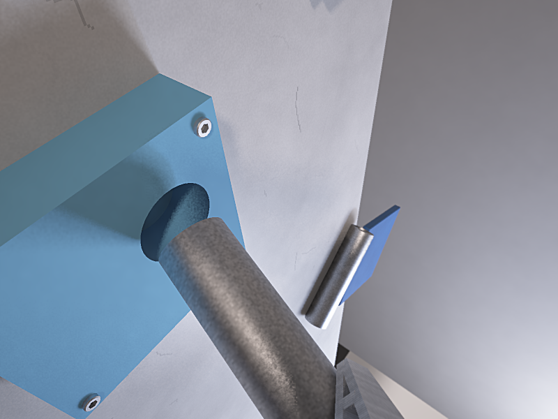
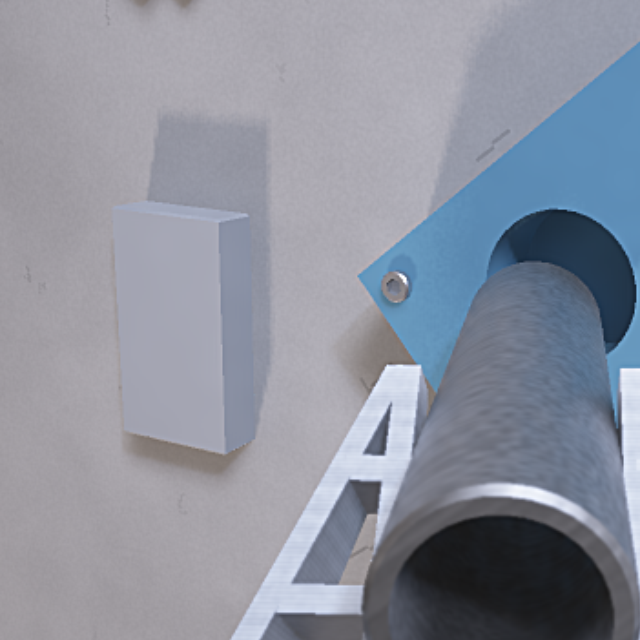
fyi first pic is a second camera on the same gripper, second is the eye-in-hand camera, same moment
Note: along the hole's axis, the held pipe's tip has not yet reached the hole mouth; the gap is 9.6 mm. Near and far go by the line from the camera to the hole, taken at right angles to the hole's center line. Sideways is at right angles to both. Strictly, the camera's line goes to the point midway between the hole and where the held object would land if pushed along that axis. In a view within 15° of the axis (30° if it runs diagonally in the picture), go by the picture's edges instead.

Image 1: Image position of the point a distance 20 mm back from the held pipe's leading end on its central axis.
(237, 304)

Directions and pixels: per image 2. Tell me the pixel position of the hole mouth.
(559, 289)

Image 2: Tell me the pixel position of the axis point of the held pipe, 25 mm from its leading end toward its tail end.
(528, 377)

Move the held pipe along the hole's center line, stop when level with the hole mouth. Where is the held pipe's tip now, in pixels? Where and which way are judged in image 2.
(558, 313)

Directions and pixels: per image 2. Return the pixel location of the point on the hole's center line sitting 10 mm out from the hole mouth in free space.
(532, 302)

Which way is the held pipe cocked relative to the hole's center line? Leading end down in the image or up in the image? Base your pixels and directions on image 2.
up

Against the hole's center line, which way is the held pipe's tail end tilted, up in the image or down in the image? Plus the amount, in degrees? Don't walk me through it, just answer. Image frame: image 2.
11° down

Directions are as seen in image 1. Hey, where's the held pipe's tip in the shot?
(192, 241)

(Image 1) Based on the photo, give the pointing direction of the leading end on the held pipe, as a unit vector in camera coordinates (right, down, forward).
[-0.61, -0.74, 0.29]

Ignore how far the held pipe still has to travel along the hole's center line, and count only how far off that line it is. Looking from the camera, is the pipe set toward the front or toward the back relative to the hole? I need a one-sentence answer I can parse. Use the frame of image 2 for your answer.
It is set toward the back.

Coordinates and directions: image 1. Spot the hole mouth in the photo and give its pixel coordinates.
(177, 223)

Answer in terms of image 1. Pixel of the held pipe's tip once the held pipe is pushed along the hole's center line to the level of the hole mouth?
(167, 224)

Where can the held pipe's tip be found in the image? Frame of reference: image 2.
(533, 327)

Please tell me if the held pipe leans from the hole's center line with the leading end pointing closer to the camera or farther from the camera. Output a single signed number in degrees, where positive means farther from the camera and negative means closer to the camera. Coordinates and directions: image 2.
19

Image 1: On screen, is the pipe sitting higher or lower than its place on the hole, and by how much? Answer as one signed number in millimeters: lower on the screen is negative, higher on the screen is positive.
-1.9 mm
